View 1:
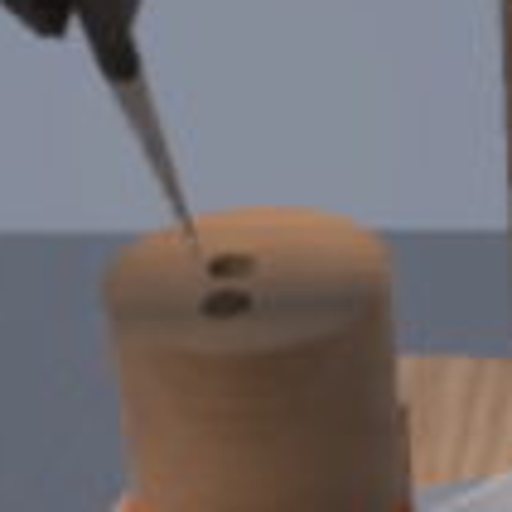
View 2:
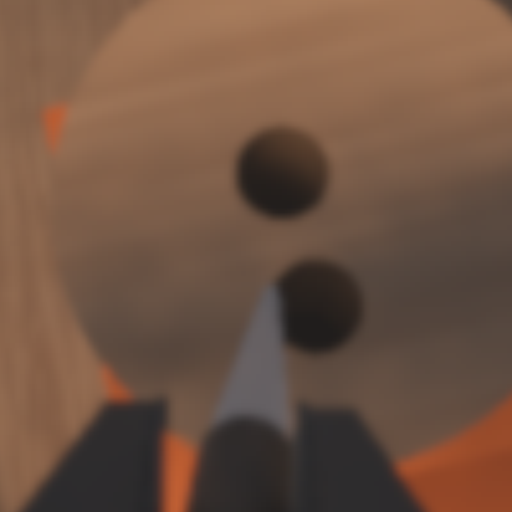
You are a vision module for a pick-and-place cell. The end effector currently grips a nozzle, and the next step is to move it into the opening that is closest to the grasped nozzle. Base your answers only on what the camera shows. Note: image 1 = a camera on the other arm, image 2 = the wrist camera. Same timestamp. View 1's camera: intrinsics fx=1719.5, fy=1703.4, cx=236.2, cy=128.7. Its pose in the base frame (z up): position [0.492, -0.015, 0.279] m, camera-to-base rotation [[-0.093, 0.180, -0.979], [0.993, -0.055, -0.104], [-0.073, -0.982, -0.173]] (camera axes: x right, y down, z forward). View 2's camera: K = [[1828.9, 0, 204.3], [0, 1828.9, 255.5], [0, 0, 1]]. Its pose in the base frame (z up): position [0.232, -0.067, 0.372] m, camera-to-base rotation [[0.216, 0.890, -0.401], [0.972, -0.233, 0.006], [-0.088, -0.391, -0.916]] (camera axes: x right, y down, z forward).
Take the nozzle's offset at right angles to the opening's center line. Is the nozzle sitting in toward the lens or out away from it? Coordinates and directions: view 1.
out

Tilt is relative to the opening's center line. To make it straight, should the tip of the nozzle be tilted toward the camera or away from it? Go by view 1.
The tip should be tilted 19.4° toward the camera.

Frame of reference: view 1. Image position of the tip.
x=196, y=250

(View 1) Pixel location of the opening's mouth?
x=225, y=303

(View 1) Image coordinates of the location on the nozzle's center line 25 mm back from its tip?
x=162, y=167

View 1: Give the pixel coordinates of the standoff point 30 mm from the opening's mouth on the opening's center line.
x=210, y=172

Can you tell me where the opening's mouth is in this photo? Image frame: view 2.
x=315, y=306

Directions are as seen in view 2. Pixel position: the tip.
x=270, y=291

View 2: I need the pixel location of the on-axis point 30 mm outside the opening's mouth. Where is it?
x=325, y=269

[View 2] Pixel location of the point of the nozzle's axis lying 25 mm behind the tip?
x=260, y=360

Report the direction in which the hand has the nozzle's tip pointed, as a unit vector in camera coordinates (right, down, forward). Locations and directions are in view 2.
[0.07, -0.23, 0.97]

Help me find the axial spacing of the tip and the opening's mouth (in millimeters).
12.1

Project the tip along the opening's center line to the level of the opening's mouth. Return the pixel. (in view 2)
x=269, y=305

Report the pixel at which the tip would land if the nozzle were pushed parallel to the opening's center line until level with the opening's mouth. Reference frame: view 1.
x=202, y=301

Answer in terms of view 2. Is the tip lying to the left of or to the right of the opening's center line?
left
